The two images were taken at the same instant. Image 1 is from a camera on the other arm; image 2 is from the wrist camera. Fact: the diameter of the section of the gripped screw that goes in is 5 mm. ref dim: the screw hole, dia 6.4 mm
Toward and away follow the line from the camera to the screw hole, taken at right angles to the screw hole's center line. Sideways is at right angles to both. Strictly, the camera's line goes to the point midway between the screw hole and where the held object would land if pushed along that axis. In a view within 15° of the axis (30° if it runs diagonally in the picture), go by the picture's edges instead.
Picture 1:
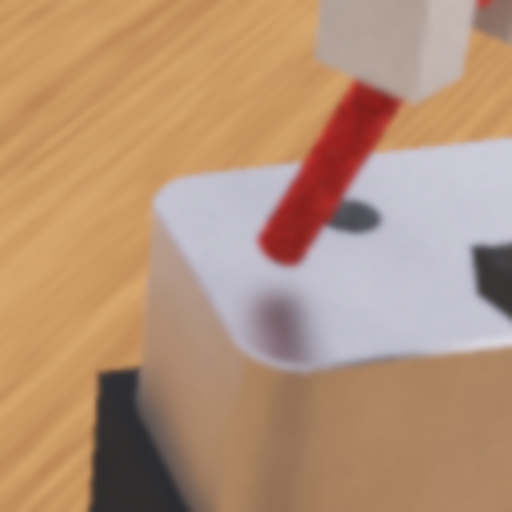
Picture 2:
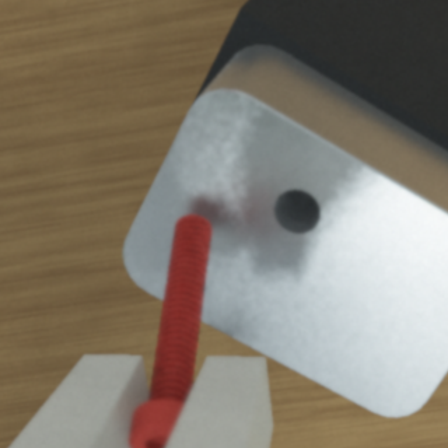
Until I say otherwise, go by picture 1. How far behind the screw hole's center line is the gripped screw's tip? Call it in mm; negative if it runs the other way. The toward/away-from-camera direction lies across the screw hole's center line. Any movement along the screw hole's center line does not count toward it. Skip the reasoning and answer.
-12

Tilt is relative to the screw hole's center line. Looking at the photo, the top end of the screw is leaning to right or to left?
right

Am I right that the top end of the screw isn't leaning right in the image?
No

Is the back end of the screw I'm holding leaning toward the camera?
Yes.

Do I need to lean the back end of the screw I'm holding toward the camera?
No.

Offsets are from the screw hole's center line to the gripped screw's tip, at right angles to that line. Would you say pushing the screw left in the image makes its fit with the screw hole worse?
Yes

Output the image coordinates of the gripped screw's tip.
(279, 249)

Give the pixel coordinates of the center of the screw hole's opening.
(349, 215)

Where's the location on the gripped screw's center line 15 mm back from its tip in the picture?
(350, 135)

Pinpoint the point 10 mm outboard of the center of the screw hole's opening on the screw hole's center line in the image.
(361, 127)

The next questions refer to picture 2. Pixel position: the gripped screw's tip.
(193, 227)

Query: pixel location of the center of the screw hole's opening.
(297, 211)

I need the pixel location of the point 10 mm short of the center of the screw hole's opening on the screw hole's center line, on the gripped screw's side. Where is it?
(285, 239)

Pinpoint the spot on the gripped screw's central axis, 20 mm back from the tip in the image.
(178, 335)

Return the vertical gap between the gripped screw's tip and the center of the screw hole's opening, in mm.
3 mm

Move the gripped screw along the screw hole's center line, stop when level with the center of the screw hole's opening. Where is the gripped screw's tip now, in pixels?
(198, 219)

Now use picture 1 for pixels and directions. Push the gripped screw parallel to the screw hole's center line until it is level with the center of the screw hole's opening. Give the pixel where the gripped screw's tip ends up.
(276, 275)

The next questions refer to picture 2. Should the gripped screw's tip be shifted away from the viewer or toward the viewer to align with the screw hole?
toward

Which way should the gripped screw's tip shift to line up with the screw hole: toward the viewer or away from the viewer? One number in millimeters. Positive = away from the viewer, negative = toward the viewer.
-8
